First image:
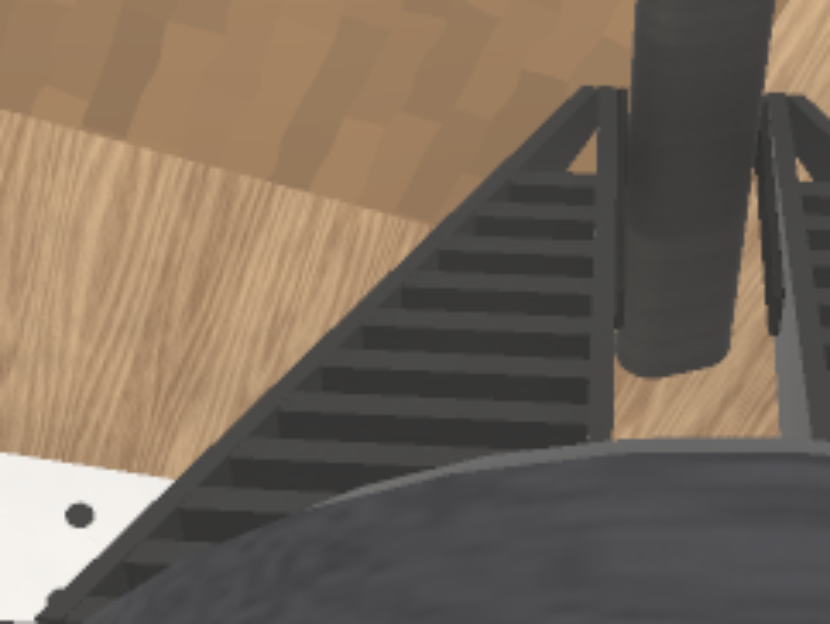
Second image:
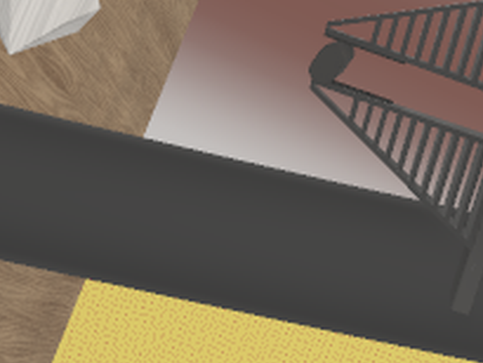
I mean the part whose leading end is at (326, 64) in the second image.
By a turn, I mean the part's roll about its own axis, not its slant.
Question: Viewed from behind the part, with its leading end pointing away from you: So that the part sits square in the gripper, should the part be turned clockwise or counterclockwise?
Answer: Clockwise
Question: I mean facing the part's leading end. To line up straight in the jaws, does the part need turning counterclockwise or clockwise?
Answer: Counterclockwise
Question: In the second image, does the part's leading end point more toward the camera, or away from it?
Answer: Toward
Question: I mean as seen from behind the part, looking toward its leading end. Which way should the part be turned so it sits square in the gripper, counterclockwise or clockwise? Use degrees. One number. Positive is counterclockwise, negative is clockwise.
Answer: -19
